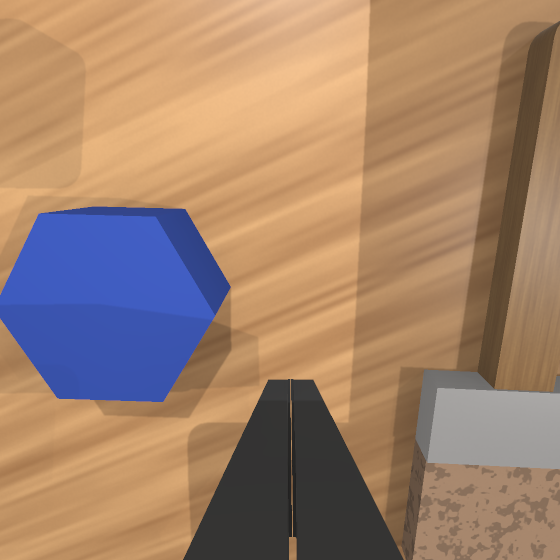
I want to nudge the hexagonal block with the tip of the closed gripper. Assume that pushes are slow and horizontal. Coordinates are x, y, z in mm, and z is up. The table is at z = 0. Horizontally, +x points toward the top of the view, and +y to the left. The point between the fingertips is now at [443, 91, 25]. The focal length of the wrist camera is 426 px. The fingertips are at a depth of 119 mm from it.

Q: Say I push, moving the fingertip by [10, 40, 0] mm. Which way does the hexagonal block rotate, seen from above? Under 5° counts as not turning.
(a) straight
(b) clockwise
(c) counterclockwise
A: b

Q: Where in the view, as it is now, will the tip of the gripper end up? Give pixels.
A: [147, 371]

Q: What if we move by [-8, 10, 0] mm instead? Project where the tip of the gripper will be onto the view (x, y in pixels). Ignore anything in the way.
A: [254, 430]
